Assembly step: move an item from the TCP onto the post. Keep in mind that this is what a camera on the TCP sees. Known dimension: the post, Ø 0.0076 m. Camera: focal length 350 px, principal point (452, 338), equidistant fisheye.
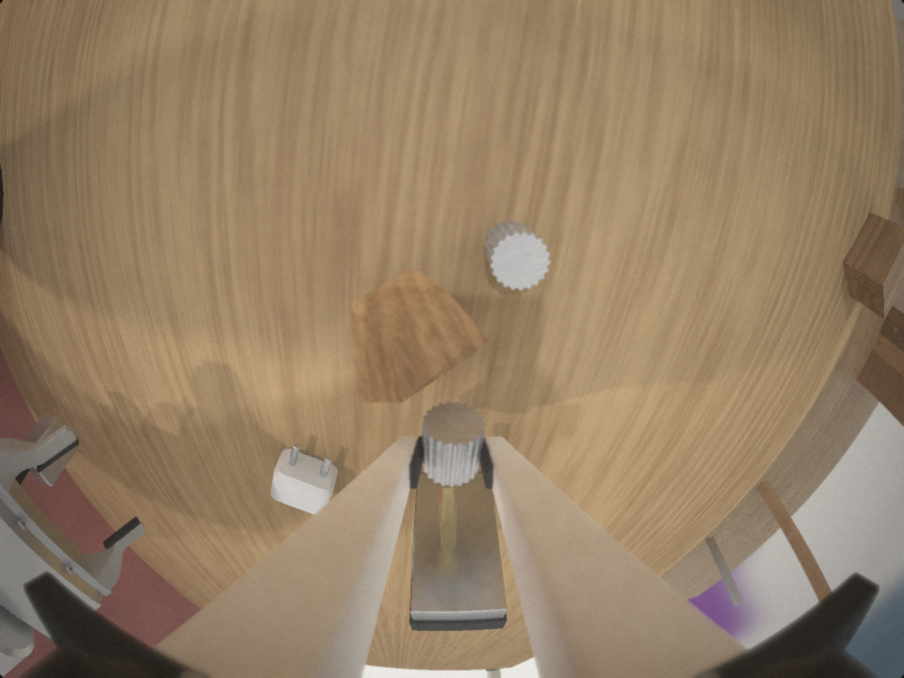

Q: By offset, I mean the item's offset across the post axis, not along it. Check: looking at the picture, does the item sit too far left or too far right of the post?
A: Too far right
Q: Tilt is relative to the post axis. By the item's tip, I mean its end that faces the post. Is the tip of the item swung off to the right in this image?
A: No.
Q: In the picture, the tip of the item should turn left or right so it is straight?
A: right
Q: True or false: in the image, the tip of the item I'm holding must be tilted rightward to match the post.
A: True
